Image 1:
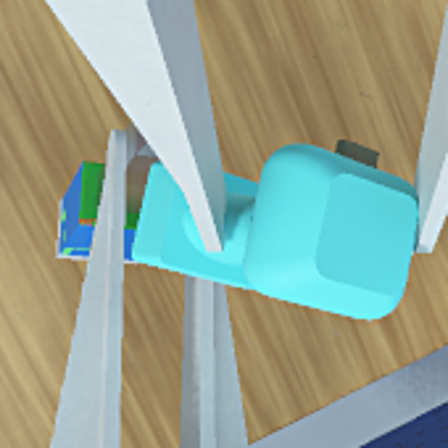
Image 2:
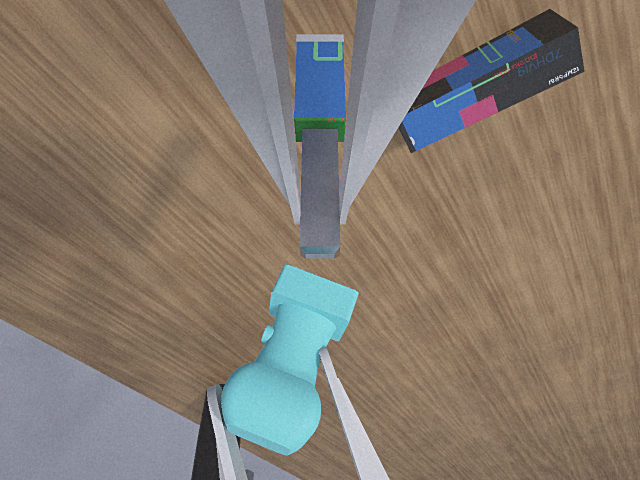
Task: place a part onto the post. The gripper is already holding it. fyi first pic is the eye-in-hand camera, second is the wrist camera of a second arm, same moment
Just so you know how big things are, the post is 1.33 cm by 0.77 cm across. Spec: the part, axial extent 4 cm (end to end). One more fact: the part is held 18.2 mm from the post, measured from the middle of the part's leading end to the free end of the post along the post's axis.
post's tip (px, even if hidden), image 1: (177,134)
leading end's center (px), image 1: (199,226)
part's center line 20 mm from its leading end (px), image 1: (275,230)
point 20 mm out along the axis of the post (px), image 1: (204,100)
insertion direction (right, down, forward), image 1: [-0.32, 0.12, 0.94]
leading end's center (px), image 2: (317,289)
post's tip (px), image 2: (319,256)
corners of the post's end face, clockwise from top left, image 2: (305,254), (334,254), (334,258), (305,258)
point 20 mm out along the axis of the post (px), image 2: (319,315)
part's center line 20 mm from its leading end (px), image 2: (290,357)
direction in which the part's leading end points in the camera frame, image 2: [0.33, -0.76, 0.56]
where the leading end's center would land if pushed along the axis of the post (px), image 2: (318,230)
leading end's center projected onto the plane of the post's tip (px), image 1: (175,245)

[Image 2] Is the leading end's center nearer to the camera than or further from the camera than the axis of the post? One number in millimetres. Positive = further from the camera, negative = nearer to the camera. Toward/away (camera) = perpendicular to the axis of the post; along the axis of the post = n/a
-19

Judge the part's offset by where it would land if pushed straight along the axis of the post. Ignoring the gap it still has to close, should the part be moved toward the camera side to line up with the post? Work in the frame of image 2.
No

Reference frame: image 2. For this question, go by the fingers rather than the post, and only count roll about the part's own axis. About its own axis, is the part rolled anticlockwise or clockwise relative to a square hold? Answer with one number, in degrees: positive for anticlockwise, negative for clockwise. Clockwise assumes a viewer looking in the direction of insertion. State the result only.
-14.8

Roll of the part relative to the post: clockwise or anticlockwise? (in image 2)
clockwise

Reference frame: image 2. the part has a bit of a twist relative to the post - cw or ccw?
cw

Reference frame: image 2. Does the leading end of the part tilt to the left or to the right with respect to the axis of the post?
right

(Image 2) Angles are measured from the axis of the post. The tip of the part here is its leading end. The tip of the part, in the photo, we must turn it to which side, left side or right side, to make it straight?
left

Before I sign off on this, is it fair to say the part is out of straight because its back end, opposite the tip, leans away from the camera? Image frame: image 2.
No
